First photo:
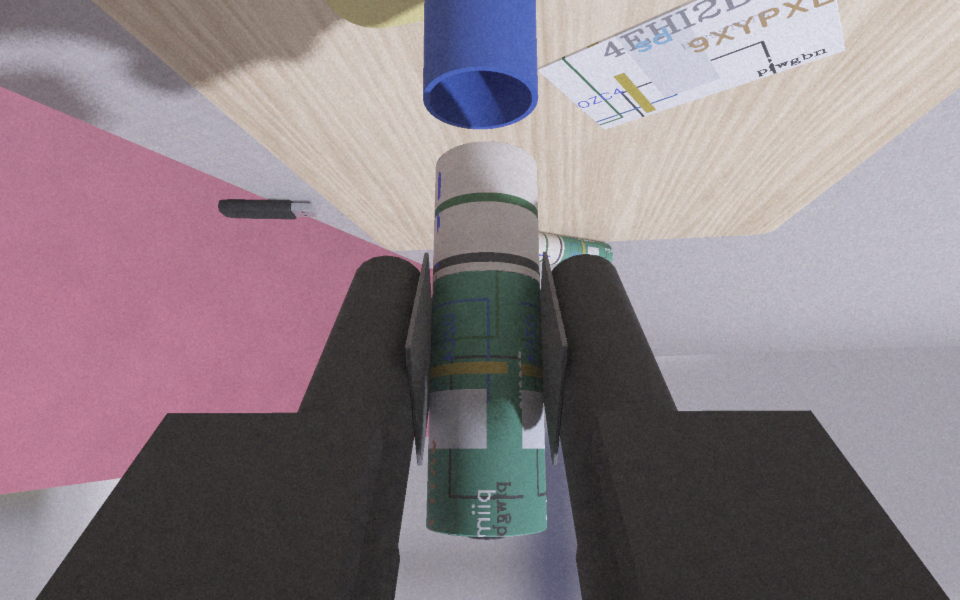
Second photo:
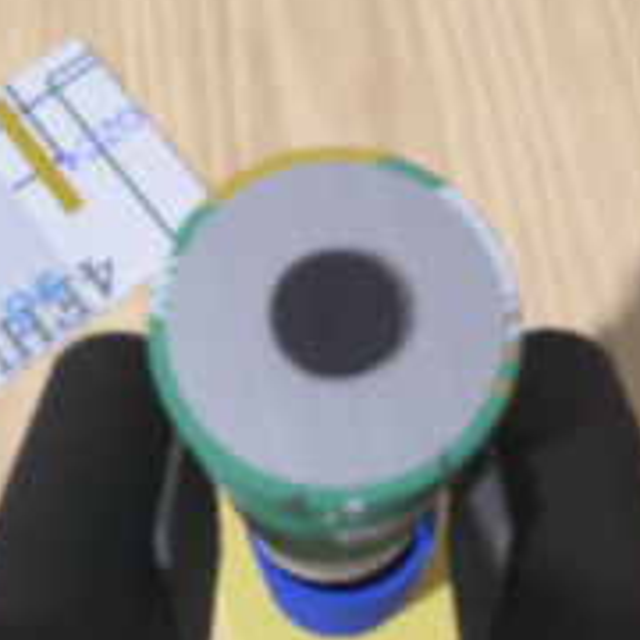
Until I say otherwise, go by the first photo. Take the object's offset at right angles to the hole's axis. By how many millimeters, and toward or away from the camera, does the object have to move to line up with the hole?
1.0 mm away from the camera.
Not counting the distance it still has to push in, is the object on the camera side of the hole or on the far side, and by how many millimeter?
On the camera side, 1.0 mm.
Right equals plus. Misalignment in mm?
1.1 mm
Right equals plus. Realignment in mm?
-1.1 mm
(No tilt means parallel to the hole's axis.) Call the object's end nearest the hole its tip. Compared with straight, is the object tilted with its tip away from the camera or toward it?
It's tilted with its tip away from the camera.
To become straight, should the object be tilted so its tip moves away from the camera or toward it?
It should be tilted so its tip moves toward the camera.
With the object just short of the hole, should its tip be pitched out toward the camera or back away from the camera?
Out toward the camera
